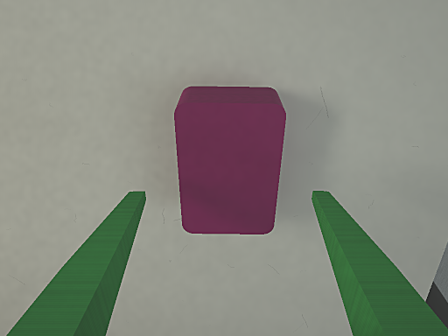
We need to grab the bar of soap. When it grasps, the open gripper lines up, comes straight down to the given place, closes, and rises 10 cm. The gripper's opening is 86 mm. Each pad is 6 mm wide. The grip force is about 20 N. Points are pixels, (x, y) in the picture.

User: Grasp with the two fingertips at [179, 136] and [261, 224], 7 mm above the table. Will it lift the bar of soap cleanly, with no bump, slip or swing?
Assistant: No
